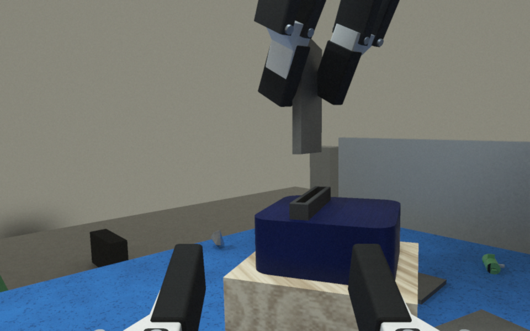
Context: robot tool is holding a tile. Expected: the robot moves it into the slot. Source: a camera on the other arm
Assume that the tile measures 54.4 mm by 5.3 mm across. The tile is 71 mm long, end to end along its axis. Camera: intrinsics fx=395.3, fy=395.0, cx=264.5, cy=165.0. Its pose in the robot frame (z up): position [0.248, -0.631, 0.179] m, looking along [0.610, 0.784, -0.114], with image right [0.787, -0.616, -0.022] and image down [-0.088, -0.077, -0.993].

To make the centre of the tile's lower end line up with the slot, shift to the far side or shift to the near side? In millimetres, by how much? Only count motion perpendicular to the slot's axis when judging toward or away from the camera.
Can't tell exactly from this view: somewhere between 7.0 mm to the near side and 8.0 mm to the far side. I'd look again from closer, or from another side.
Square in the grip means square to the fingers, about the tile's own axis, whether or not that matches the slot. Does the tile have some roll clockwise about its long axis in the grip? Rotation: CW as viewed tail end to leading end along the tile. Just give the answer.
no
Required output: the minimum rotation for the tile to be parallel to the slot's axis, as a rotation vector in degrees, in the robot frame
[2, -3, 0]
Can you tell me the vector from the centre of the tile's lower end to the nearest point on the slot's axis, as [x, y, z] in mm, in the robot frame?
[2.4, -0.6, 0.0]
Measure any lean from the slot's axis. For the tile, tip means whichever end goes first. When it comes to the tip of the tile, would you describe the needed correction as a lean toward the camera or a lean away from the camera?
Away
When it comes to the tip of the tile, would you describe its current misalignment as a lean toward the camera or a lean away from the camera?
Toward
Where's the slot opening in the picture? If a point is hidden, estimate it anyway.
(312, 193)
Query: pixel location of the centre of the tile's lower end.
(308, 153)
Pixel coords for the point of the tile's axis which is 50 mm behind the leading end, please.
(308, 73)
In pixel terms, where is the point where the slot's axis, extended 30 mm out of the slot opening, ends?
(311, 147)
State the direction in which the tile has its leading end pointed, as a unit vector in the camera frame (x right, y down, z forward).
[0.00, 1.00, 0.06]
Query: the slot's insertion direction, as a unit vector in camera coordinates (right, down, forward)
[0.02, 0.99, 0.11]
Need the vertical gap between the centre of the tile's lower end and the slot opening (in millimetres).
26.7 mm
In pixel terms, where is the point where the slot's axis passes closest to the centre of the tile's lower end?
(311, 152)
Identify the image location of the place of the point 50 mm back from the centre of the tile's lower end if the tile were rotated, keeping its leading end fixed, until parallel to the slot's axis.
(307, 72)
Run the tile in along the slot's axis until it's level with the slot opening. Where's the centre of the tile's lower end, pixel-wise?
(308, 194)
